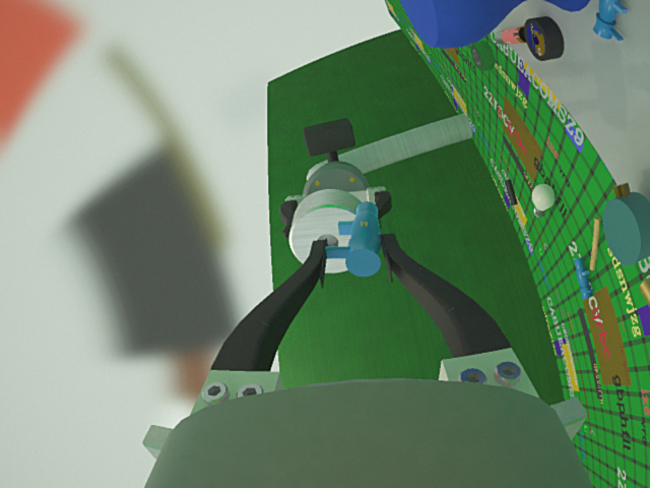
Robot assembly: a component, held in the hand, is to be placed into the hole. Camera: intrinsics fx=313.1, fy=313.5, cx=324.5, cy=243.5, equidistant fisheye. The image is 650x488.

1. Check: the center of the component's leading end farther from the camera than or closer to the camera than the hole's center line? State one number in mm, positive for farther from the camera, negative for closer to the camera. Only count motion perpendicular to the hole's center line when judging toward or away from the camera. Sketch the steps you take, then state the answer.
Tip at (367, 210), hole at (327, 243)
Gap along the axis ≈ 1.6 mm
Pushed straight in, it lands at (366, 208)
Its miss has a component of 32.6 px closer to the camera
Scale that way ≈ 1.49 px/mm
Offset = 32.6 / 1.49 = 21.9 mm
=> -21.9

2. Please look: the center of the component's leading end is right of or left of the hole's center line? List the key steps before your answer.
Tip at (367, 210), hole at (327, 243)
Gap along the axis ≈ 1.6 mm
Pushed straight in, it lands at (366, 208)
Its miss has a component of 41.0 px right
Scale that way ≈ 1.74 px/mm
Offset = 41.0 / 1.74 = 23.6 mm
=> right

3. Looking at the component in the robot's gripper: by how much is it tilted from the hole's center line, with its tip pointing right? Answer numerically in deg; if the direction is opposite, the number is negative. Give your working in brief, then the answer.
Tip at (367, 210)
30 mm back along its center line: (364, 241)
If it were straight, that would be at (372, 240)
The difference has a component of 7.6 px left
At about 2.12 px/mm, that's 7.6 / 2.12 = 3.6 mm
Its rear end leans asin(3.6 / 30) = 7° that way, so its tip points right
=> 7

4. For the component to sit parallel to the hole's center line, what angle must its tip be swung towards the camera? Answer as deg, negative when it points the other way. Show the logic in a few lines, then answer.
If it were straight, the component would be seen about 29° from end-on
It's seen about 29° from end-on
Its rear end leans 29 - 29 = 0°
=> 0

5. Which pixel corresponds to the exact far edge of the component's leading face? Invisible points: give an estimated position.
(367, 218)

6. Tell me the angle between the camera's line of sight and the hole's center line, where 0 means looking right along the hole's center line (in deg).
35

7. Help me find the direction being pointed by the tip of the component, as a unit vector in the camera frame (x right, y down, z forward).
[0.15, -0.57, 0.80]
